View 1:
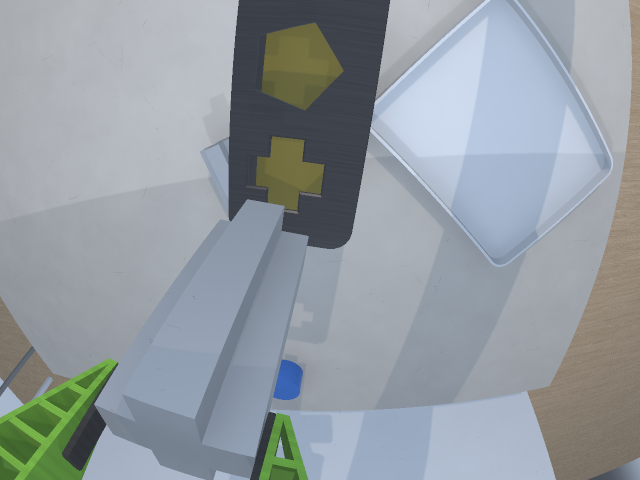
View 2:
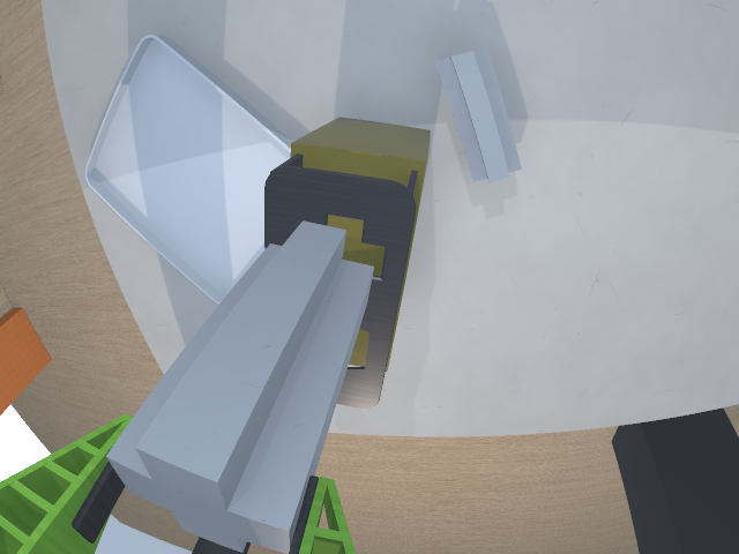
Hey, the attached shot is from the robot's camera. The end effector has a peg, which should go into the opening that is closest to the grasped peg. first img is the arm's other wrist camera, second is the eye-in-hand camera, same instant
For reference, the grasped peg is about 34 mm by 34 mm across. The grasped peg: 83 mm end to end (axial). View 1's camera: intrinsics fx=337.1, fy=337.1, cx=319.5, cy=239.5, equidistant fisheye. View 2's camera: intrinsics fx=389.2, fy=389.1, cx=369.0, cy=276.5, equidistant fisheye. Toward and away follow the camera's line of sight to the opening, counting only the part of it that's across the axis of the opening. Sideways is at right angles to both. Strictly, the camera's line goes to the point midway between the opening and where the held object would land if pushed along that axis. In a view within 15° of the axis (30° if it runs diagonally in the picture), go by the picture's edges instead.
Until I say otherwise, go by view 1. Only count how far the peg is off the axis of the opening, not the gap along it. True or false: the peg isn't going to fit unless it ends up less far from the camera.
True
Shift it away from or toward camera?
Toward
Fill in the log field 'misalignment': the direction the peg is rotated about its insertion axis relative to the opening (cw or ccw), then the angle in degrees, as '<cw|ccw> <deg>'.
cw 3
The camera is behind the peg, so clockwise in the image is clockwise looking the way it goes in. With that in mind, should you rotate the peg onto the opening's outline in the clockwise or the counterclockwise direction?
Rotate it in the counterclockwise direction.
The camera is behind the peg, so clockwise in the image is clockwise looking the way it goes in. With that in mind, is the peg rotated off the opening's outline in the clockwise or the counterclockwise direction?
It's rotated off in the clockwise direction.
